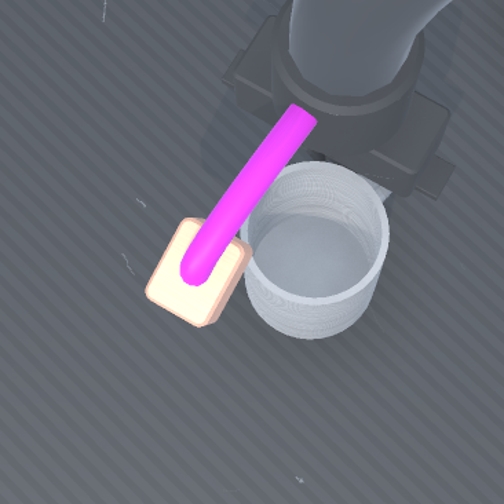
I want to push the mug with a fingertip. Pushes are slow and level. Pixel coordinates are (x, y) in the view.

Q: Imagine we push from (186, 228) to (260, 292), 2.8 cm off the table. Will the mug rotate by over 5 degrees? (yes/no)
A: yes
